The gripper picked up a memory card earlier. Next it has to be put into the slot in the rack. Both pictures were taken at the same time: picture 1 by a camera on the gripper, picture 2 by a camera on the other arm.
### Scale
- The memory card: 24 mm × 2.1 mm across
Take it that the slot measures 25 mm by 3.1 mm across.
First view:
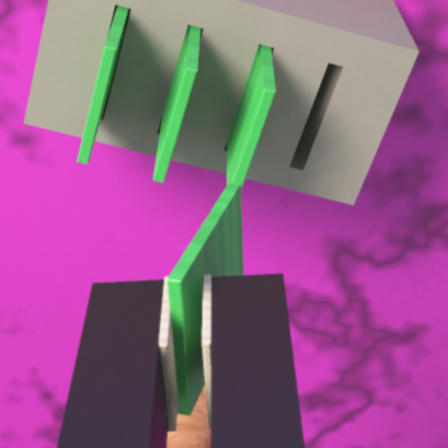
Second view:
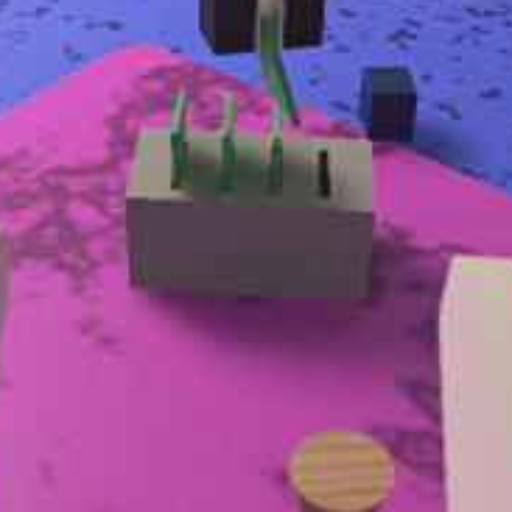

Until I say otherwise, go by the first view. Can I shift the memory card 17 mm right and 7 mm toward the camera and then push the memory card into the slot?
Not yet. Swing the memory card's back end 16° right and 7° away from the camera, pivoting on its leading end. Twist it 19° clockwise, as seen from its back end. Then make that move, and push it straight in.
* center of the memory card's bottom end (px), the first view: (237,242)
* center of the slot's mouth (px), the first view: (315,118)
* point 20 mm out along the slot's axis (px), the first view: (325,168)
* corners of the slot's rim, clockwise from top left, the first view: (328,62), (343,66), (303,170), (289,167)
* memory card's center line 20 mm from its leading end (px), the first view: (203,304)
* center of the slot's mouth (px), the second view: (324,173)
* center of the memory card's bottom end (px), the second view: (284,108)
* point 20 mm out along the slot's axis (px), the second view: (329,116)
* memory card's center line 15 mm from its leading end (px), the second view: (270,61)
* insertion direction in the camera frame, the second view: [0.02, 0.72, 0.69]
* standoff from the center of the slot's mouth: 30 mm
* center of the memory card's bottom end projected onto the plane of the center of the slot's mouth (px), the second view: (279,197)
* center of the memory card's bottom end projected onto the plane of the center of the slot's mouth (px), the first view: (235,158)
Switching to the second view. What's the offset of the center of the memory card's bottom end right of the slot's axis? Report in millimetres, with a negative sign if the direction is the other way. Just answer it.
-13
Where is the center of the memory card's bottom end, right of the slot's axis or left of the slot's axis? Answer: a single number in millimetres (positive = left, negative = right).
13
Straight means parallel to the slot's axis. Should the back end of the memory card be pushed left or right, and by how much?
Right, 17°
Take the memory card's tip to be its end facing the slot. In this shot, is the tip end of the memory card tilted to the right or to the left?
It's tilted to the right.
